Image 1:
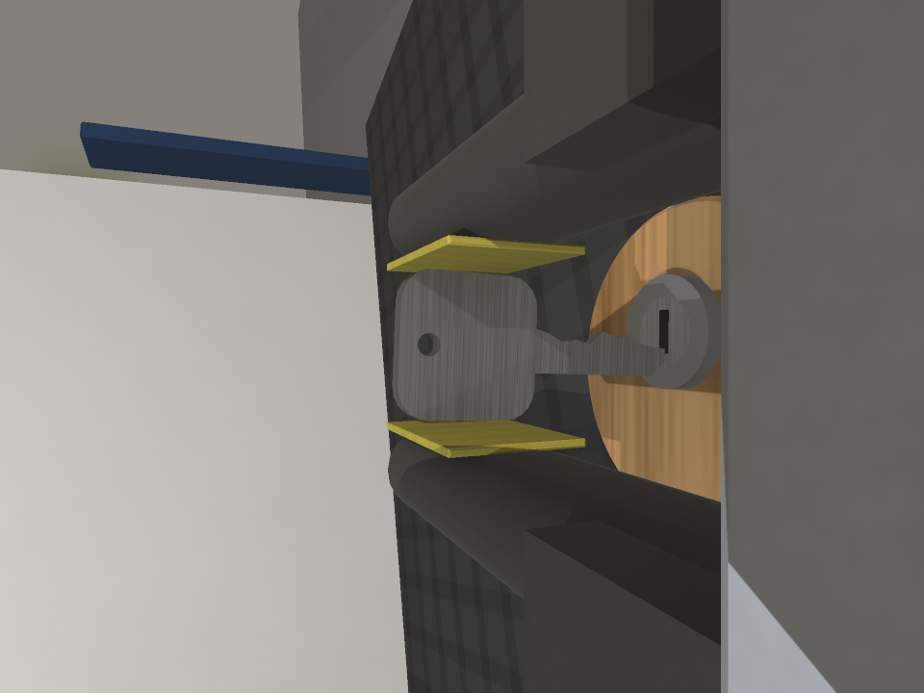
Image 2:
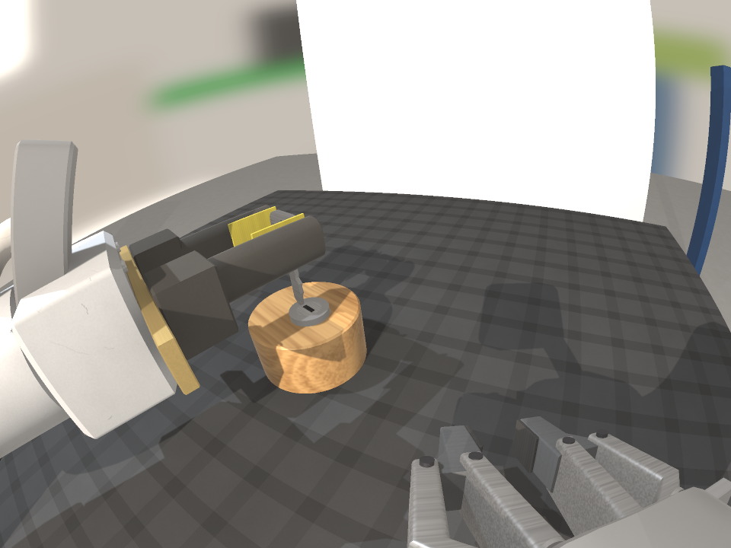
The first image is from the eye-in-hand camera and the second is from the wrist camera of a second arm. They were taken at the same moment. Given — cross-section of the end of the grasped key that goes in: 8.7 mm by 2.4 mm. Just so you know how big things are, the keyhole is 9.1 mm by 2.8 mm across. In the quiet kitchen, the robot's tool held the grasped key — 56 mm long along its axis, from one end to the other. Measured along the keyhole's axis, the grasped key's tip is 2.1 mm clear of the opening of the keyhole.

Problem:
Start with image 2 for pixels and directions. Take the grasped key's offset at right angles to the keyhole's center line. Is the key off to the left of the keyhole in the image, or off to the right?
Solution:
It's off to the left.
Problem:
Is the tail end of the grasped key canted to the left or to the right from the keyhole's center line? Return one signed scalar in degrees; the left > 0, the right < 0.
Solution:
-1.3
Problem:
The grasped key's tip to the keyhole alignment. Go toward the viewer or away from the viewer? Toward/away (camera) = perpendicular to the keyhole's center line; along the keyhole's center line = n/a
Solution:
toward
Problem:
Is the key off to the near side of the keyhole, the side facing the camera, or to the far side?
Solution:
far
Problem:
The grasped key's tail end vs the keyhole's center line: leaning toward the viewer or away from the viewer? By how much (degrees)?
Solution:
2.0 deg toward
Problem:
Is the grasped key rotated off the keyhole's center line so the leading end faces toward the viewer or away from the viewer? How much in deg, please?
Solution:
2.0 deg away
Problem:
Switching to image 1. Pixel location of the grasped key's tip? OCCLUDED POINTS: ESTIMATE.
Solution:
(660, 355)
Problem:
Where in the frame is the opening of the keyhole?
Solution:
(664, 331)
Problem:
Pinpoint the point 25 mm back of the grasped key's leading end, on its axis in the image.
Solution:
(554, 350)
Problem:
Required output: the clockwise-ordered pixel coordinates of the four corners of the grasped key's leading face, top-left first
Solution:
(656, 348), (664, 348), (664, 361), (656, 361)
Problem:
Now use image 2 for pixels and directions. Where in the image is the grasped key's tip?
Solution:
(301, 303)
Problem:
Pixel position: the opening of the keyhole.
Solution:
(308, 308)
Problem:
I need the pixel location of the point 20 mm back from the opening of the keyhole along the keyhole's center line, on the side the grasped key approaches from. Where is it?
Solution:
(301, 278)
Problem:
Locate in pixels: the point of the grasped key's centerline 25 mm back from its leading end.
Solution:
(293, 266)
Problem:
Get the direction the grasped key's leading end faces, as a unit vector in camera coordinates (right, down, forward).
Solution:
[0.08, 0.86, 0.50]
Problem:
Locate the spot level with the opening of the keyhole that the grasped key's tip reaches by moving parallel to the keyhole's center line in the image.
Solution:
(302, 306)
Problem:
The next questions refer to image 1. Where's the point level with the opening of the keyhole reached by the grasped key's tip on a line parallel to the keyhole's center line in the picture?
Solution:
(668, 355)
